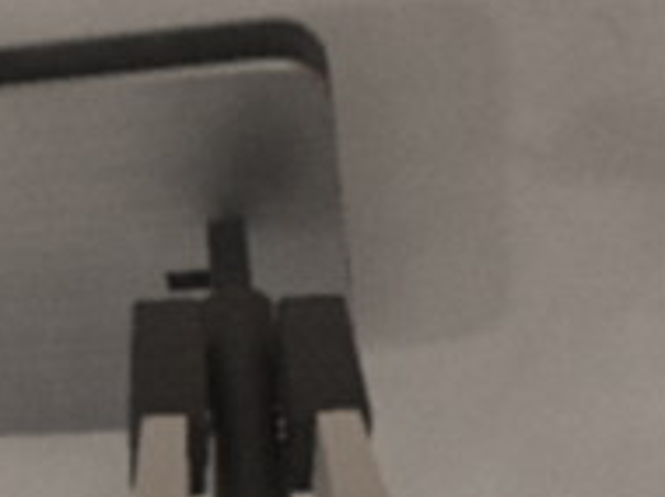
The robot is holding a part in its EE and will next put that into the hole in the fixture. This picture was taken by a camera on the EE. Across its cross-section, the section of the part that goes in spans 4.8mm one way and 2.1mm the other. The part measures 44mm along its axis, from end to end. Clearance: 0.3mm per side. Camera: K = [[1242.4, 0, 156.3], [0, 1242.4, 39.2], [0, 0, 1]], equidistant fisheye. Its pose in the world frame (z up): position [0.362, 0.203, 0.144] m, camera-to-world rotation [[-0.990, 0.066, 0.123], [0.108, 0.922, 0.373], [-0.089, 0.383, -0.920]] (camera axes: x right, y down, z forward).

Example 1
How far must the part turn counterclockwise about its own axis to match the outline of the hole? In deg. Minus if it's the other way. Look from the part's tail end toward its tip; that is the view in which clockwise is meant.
2
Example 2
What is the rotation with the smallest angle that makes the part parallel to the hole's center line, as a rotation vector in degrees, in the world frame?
[16, 5, 0]
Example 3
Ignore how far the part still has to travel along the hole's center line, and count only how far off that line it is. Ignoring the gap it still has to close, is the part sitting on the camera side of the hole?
Yes
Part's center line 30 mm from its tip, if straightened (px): (213, 380)
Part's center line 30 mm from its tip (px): (246, 432)
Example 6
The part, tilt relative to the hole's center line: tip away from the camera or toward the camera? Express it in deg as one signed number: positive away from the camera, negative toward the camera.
-14
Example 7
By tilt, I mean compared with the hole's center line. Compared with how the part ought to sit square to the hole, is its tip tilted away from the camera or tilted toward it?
Toward it
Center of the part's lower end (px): (225, 226)
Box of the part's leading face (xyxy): [205, 217, 246, 234]
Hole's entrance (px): (189, 280)
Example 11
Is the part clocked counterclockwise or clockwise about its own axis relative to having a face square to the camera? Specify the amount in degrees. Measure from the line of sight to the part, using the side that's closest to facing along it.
Counterclockwise, 1°
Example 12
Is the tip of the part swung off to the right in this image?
No.
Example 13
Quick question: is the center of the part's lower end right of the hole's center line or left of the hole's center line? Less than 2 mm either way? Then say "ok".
Right
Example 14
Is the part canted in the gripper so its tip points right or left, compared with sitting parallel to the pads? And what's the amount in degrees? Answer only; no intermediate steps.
Left, 1°
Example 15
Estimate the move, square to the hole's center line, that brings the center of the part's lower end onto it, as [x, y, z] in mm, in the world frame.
[5.3, 8.3, 0.0]
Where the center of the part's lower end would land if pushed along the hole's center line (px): (226, 221)
